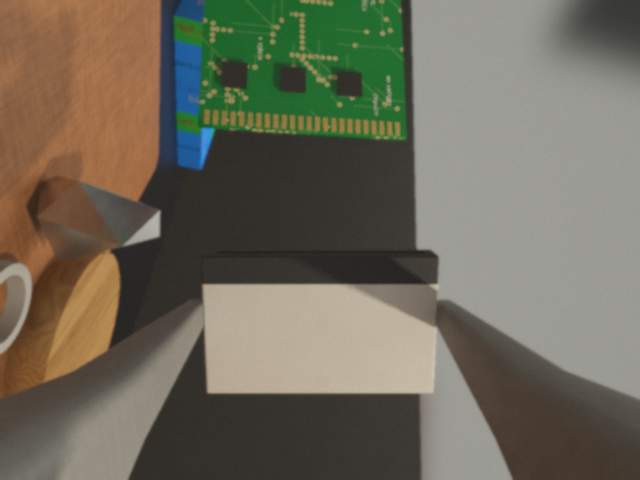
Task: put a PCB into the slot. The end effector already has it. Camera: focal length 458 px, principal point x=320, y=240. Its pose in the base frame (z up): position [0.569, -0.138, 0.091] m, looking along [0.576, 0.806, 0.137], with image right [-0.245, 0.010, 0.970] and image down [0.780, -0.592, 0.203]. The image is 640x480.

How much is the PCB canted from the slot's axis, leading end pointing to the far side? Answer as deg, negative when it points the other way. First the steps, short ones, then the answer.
If it were straight, the PCB would be seen about 93° from end-on
It's seen about 115° from end-on
Its tail end leans 115 - 93 = 22° to the far side, so its leading end points to the near side
Answer: -22
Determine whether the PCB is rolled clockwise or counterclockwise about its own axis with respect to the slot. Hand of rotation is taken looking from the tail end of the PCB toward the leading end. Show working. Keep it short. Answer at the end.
Across its leading end, its midline runs from x=200, y=126 to x=403, y=139
Matched to the slot, that would run from x=203, y=133 to x=407, y=132
So it's rolled about 8° counterclockwise
Answer: Counterclockwise
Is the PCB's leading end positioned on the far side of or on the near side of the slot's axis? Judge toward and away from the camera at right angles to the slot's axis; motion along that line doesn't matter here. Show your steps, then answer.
Leading end at x=305, y=133, slot at x=320, y=252
Gap along the axis ≈ 28.8 mm
Pushed straight in, it lands at x=305, y=250
Its miss has a component of 2.0 px to the far side
Scale that way ≈ 0.78 px/mm
Offset = 2.0 / 0.78 = 2.6 mm
Answer: Far side
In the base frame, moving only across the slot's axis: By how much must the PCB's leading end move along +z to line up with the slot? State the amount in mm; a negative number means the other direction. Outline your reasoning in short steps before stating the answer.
Move right ≈ 3.5 mm, along [-0.24, 0.02, 0.97]
Move to the far side ≈ -2.5 mm, along [0.44, 0.89, 0.09]
z: 3.5 × 0.97 + -2.5 × 0.09 = 3.2 mm
Answer: 3.2
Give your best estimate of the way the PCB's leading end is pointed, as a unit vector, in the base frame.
[0.65, -0.74, 0.17]
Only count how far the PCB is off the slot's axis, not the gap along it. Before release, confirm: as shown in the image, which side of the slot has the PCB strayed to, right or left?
Left
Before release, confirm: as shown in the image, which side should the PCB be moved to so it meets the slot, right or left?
Right
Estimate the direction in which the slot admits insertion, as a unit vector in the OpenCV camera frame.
[0.00, 0.99, 0.17]
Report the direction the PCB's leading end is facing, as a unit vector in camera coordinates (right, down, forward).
[0.00, 0.98, -0.20]
